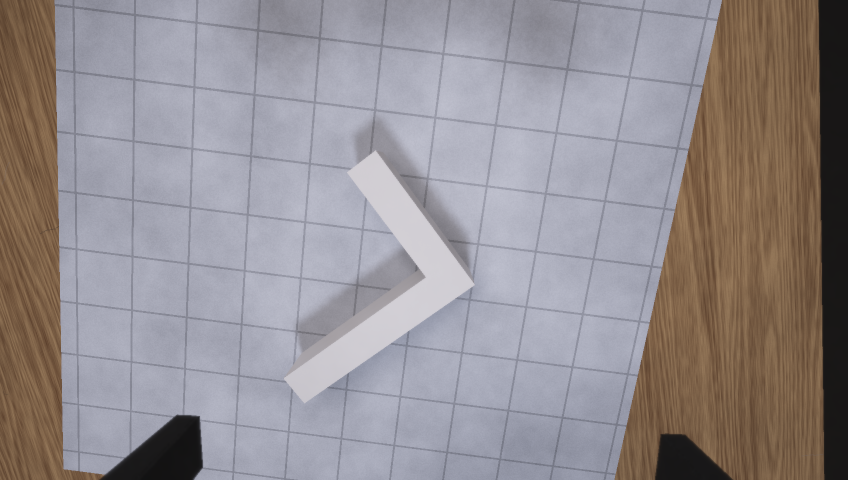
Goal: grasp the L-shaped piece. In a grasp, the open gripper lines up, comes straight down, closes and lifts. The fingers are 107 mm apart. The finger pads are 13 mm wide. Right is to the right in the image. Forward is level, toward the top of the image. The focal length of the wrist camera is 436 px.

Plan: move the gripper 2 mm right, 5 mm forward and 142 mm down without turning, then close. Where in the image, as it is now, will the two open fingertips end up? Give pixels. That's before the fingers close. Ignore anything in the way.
[339, 273] and [532, 279]

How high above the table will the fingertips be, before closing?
28 mm

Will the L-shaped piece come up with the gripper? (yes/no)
yes

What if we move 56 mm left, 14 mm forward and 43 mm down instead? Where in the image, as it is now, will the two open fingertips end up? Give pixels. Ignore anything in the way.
[101, 320] and [422, 331]

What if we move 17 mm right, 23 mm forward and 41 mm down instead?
[316, 298] and [652, 309]

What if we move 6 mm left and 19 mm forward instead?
[168, 368] and [636, 385]

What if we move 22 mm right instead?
[295, 442] and [755, 460]
